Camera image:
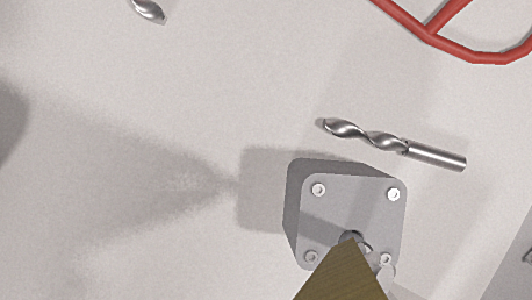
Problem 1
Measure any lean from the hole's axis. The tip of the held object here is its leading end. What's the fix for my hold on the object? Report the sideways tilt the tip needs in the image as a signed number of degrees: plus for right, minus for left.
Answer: -8°

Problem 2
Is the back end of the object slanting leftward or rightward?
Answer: It slants leftward.

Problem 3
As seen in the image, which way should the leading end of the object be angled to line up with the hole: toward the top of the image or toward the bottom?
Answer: top

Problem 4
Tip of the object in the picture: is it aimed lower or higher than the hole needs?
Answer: lower

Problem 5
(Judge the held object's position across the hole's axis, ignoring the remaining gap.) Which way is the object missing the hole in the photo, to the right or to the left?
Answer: It's missing it to the left.
